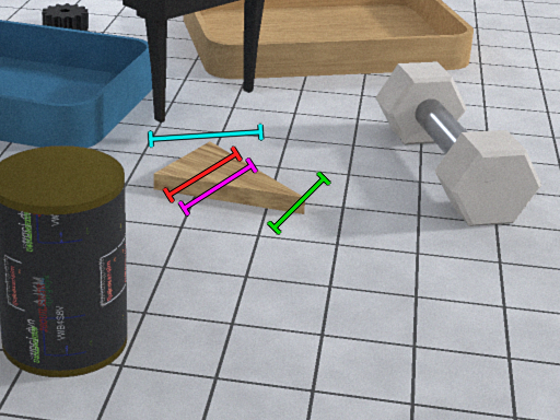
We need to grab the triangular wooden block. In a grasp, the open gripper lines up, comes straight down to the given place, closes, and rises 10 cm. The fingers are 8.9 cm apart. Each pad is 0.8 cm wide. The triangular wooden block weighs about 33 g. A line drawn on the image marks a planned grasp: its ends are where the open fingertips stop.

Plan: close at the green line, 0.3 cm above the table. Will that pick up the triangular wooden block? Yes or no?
Yes
